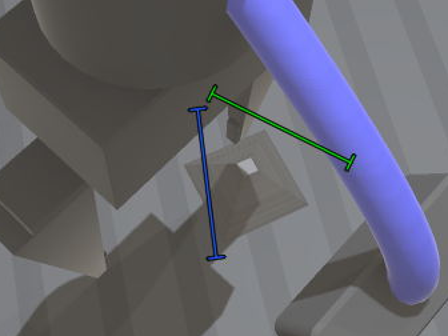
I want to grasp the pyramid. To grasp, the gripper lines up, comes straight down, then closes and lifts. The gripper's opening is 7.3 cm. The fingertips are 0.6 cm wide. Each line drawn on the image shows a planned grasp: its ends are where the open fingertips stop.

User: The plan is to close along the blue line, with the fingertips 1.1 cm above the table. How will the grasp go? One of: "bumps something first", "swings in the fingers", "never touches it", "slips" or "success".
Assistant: never touches it
